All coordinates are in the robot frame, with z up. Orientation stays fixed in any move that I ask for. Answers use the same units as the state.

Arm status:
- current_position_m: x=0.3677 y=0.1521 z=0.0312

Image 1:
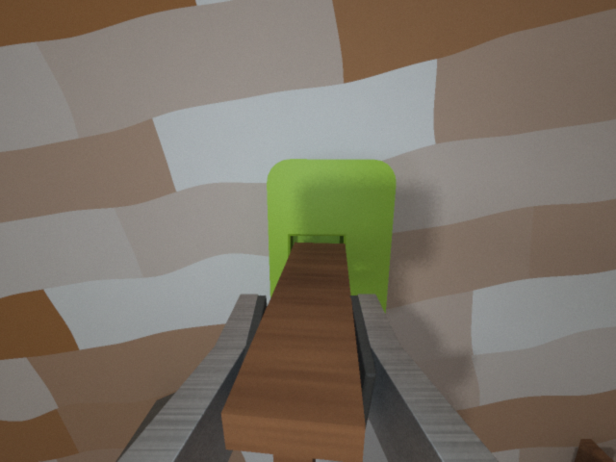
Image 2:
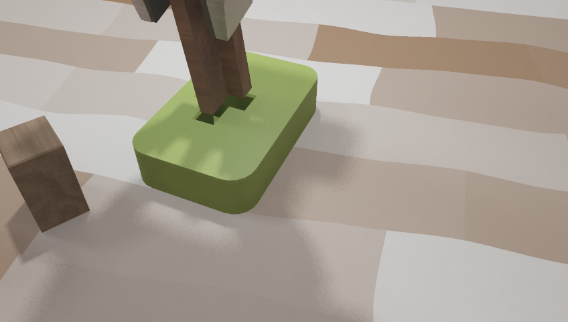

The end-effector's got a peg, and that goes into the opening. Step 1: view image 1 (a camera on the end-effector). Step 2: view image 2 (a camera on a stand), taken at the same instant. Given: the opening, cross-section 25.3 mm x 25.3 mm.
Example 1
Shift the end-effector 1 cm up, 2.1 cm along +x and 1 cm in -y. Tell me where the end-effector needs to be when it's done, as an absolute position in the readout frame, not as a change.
x=0.3887 y=0.1421 z=0.0412
